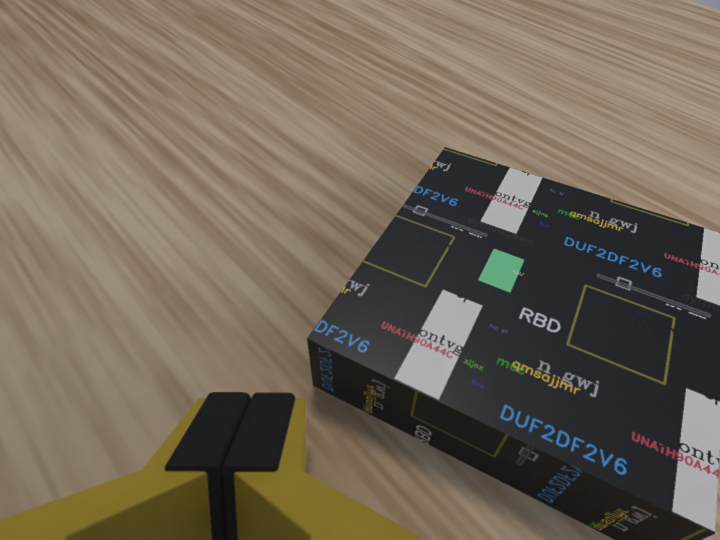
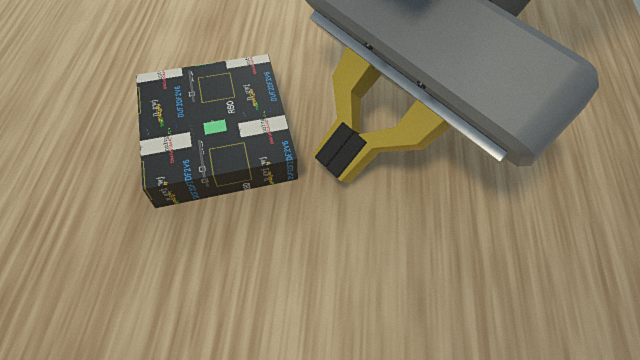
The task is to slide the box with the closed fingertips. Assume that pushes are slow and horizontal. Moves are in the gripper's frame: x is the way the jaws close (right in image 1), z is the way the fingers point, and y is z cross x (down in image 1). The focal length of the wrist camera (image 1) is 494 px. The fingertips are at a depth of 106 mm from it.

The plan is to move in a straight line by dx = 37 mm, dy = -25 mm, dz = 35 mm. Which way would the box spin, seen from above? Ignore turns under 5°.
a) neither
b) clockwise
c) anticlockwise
b
